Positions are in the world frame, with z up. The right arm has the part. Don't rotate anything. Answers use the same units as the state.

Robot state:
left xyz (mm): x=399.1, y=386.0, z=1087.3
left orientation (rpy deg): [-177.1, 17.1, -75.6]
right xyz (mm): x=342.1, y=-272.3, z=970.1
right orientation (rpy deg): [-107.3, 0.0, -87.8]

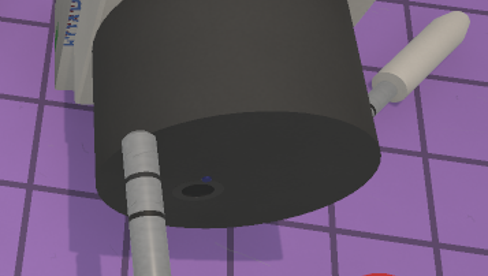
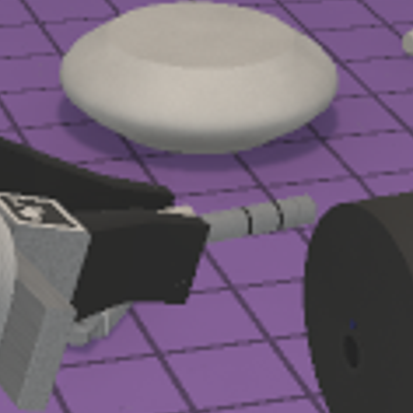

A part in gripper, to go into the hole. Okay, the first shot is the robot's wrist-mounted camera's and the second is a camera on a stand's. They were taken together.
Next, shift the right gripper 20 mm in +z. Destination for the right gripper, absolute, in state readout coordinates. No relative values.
x=342.1, y=-272.3, z=990.1
